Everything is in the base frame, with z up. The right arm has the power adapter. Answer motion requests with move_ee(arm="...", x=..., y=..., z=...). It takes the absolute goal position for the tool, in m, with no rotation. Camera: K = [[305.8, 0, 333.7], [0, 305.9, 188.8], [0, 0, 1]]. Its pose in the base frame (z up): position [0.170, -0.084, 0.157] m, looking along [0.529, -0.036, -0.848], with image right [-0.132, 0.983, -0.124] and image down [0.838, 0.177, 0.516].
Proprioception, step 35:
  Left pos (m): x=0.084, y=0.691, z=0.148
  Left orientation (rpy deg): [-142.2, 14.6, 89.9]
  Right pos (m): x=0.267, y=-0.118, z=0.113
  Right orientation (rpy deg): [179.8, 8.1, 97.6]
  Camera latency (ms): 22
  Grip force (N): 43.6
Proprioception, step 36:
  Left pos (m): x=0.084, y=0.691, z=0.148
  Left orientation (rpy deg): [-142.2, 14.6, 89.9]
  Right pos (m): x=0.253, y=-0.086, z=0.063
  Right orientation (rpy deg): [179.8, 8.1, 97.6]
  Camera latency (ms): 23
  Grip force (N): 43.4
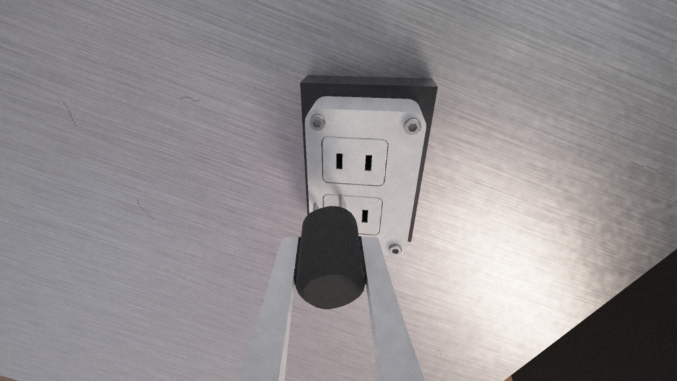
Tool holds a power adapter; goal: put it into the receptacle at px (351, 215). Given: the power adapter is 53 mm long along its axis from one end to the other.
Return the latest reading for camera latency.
23 ms
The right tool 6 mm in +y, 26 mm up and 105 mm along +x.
move_ee(arm="right", x=0.358, y=-0.080, z=0.089)
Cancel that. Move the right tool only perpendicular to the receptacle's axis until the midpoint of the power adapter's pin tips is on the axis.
move_ee(arm="right", x=0.259, y=-0.075, z=0.063)
